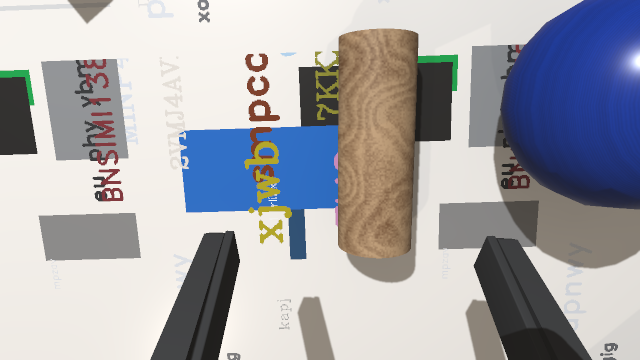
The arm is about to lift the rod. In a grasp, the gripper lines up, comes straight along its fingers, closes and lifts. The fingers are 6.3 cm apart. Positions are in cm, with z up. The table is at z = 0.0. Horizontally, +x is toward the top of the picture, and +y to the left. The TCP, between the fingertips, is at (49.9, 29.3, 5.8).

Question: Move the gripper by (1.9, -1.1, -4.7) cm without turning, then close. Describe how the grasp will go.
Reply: It's held firmly, and lifts cleanly.

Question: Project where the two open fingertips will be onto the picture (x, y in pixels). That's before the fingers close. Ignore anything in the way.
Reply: (291, 154) and (459, 157)
